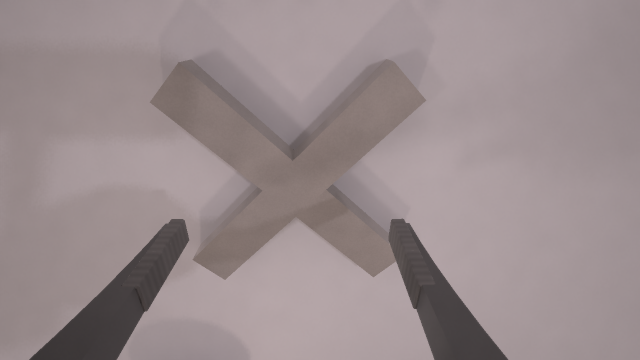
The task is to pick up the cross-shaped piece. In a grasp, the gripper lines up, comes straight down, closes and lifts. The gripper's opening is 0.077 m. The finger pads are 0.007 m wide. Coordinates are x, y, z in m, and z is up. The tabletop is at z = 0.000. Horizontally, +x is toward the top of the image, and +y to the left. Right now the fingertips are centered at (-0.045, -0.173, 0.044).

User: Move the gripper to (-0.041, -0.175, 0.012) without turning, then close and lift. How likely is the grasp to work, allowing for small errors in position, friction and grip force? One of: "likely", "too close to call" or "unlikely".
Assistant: too close to call
